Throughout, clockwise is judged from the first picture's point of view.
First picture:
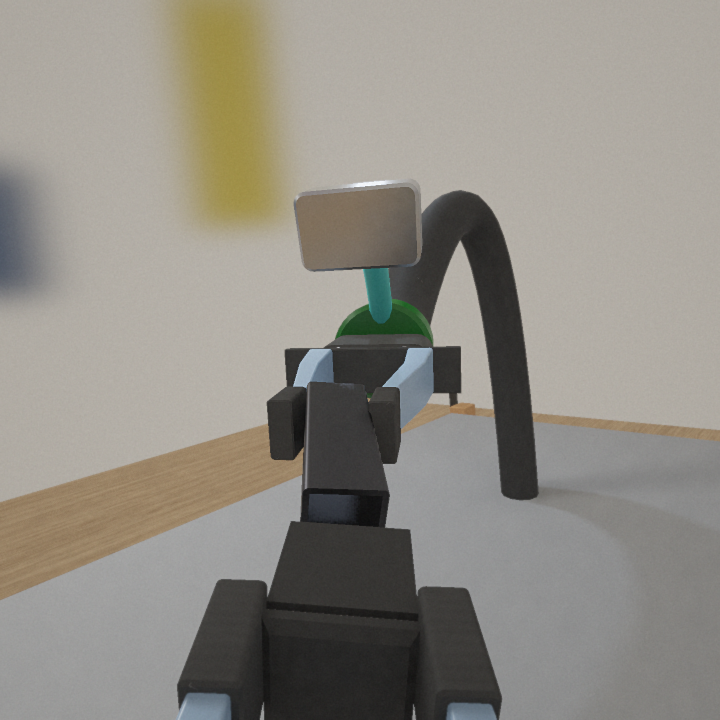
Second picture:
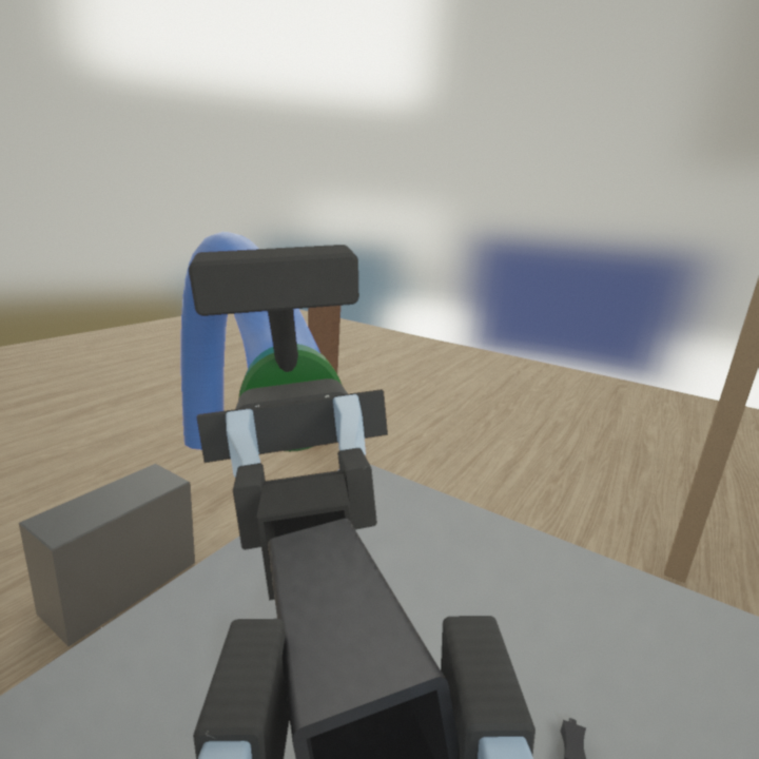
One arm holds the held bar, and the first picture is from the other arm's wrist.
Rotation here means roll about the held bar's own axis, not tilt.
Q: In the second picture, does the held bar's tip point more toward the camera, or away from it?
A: Away

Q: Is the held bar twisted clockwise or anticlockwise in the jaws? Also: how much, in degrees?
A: 10° clockwise
